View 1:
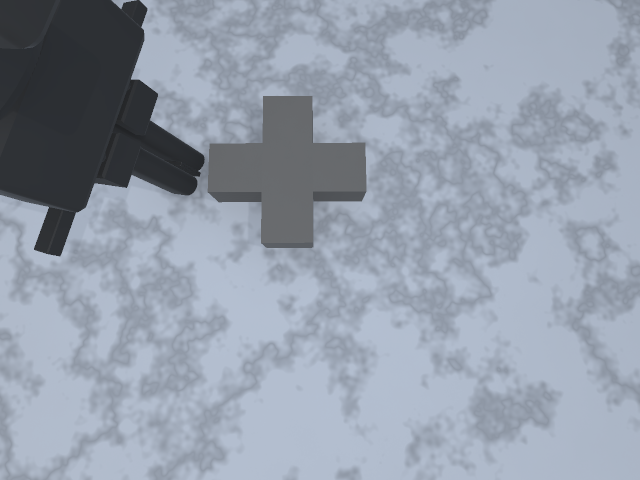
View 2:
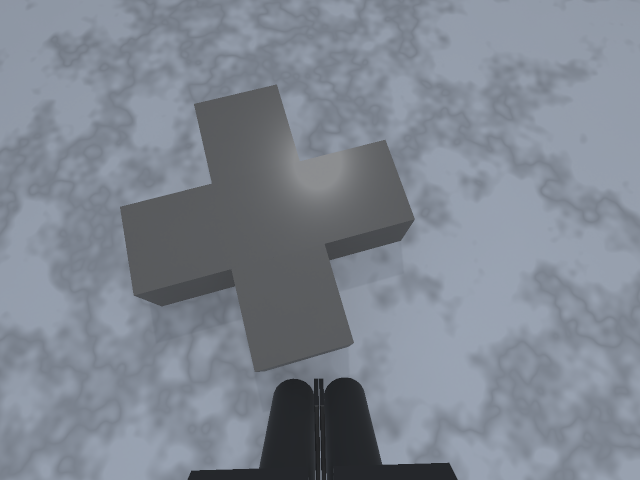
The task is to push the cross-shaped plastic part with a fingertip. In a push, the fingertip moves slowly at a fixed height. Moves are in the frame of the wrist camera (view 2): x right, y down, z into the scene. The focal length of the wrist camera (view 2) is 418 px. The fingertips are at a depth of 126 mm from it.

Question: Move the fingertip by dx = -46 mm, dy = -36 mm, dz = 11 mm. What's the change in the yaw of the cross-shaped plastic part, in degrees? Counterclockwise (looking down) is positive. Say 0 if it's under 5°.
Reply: -41
